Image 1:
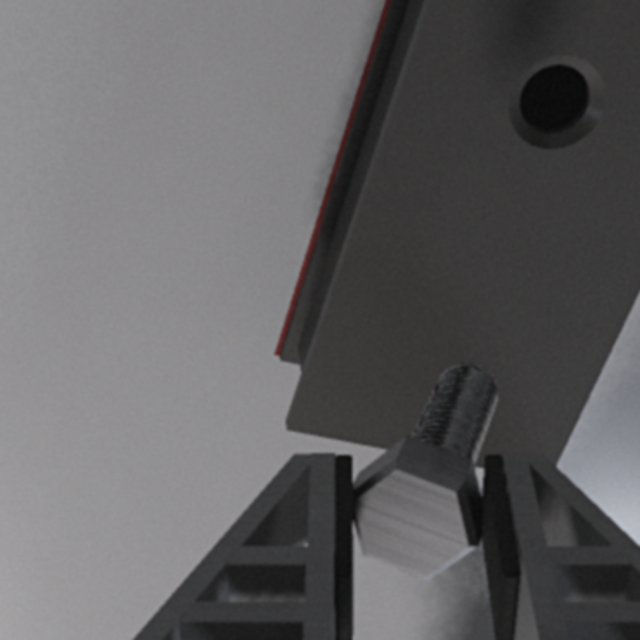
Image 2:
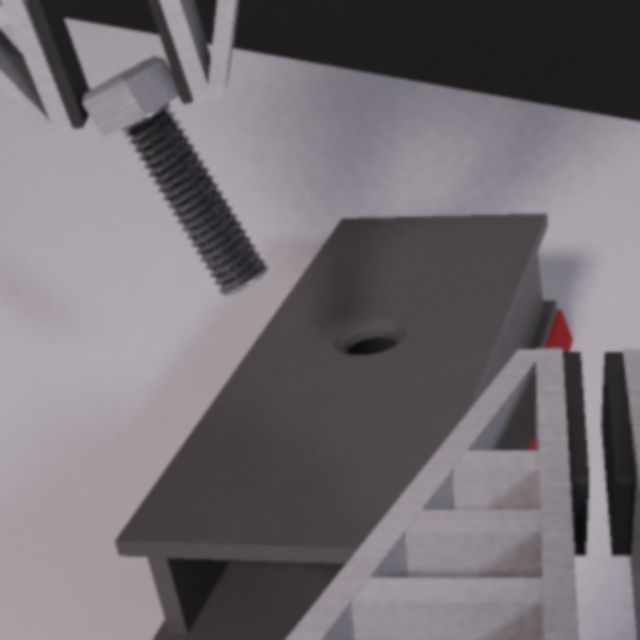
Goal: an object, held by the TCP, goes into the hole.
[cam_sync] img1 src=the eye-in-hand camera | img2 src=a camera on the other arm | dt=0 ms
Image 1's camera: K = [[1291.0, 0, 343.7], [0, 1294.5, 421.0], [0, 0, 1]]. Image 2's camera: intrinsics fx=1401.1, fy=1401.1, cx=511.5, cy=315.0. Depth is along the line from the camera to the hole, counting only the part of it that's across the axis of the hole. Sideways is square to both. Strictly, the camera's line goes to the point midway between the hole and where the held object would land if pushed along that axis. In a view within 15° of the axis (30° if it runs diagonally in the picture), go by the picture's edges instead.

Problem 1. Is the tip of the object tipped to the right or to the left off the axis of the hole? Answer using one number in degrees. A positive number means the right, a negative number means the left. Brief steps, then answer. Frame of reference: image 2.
Tip at [245, 282]
30 mm back along its center line: [134, 99]
If it were straight, that would be at [201, 84]
The difference has a component of 72.4 px to the left
At about 7.45 px/mm, that's 72.4 / 7.45 = 9.7 mm
Its tail end leans asin(9.7 / 30) = 19° that way, so its tip points to the right
So: 19

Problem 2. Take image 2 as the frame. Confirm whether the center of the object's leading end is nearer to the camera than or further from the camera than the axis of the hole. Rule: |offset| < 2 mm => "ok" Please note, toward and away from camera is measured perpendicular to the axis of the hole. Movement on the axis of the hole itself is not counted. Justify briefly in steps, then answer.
Image 2: tip at [245, 282], hole at [369, 337]
Image 1: tip at [468, 391], hole at [557, 103]
Let g be the gap along the axis, d the offset away from image 2's camera, and s the offset to the right in image 2
s ≈ -17.2 mm
In image 2 it looks 11.0 mm out along the axis: 0.89 g + 0.46 d + 0.02 s = 11.0
In image 1 it looks 23.7 mm out along the axis: 0.43 g - 0.8 d + 0.42 s = 23.7
Solving: g = 25.6 mm, d = -24.9 mm
So: nearer

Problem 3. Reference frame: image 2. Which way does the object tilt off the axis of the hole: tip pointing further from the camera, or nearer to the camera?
nearer

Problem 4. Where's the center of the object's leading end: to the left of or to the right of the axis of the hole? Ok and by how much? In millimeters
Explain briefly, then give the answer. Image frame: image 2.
Tip at [245, 282], hole at [369, 337]
Gap along the axis ≈ 25.7 mm
Pushed straight in, it lands at [278, 431]
Its miss has a component of 107.4 px to the left
Scale that way ≈ 6.23 px/mm
Offset = 107.4 / 6.23 = 17.2 mm
So: left, 17.2 mm
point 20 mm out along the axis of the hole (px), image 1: [595, 166]
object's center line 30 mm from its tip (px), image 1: [418, 506]
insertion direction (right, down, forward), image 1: [-0.09, -0.57, 0.82]
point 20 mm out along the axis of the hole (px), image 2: [350, 230]
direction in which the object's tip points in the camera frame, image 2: [0.46, 0.84, 0.31]
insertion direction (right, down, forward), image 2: [0.11, 0.88, 0.46]
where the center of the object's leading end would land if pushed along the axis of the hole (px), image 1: [437, 289]

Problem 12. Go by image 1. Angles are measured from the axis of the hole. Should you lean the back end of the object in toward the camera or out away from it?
away

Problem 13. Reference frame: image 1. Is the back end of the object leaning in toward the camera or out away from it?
toward

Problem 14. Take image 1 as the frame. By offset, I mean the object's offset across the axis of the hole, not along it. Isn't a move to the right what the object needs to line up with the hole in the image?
Yes

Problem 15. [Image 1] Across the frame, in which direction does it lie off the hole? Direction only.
left
